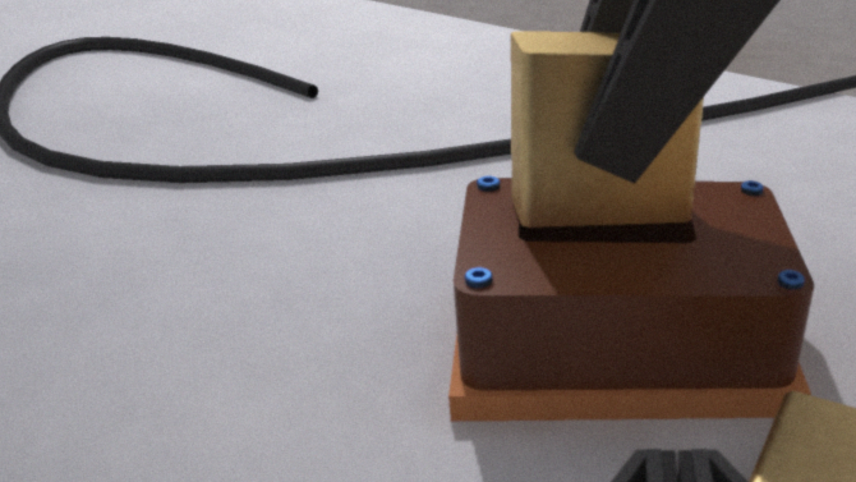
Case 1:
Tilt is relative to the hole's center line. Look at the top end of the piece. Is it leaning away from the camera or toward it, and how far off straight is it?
Away from the camera, 5.6 degrees
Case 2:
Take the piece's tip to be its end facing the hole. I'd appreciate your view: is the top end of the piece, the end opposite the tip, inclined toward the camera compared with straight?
No
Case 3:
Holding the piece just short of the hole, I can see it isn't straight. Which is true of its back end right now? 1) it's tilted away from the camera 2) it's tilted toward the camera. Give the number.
1
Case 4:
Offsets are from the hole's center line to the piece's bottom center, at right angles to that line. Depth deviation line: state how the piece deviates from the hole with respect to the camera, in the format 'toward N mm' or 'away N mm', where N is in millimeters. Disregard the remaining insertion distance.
away 2.7 mm
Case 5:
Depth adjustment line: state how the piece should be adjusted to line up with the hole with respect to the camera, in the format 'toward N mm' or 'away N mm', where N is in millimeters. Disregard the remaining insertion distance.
toward 2.7 mm
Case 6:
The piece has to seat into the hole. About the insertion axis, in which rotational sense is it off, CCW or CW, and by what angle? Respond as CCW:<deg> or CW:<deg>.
CCW:8.5
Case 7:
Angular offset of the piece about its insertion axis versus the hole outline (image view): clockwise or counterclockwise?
counterclockwise
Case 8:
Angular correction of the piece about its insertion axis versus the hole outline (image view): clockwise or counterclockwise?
clockwise
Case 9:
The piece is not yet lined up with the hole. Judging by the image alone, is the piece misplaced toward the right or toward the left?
Toward the left
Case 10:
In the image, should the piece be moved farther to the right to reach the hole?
Yes
